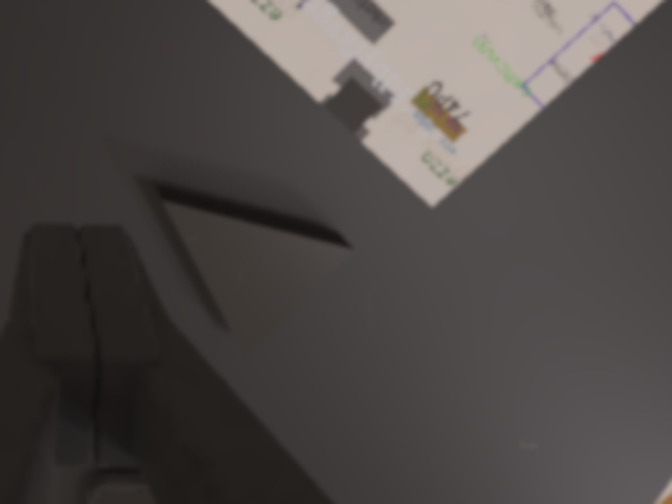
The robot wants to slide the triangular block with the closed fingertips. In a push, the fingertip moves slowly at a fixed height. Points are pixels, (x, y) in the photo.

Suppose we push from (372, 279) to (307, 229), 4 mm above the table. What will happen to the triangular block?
It slides, and turns counterclockwise by about 30° (seen from above).

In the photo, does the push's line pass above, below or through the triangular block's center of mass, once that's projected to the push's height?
Above it

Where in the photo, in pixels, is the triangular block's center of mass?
(248, 261)

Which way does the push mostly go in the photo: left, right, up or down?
left
